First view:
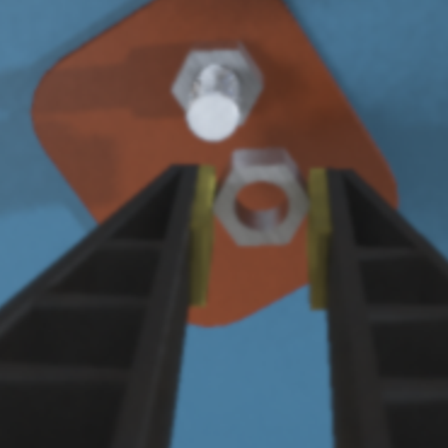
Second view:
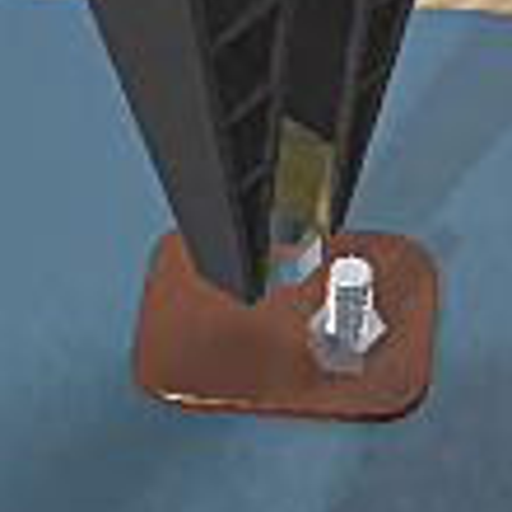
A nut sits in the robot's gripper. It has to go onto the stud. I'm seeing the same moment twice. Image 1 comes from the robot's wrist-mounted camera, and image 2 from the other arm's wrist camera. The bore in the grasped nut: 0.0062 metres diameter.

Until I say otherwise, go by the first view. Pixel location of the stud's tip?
(212, 117)

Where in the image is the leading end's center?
(261, 186)

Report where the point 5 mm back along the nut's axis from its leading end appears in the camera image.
(261, 205)

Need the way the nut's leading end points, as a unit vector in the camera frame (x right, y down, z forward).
[0.06, -0.39, 0.92]

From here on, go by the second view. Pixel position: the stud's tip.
(350, 271)

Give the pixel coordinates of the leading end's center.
(281, 260)

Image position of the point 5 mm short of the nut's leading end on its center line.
(280, 233)

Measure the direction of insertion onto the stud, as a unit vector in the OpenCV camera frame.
[0.04, 0.61, 0.79]

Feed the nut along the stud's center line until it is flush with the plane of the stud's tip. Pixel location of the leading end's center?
(281, 268)

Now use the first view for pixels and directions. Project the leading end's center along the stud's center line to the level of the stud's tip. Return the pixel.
(261, 181)

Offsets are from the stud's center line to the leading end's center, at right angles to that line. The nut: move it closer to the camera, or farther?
Closer

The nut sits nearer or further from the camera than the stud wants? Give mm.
Further, 7.3 mm.

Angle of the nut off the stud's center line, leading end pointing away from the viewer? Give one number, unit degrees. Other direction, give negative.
-3

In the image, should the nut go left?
Yes
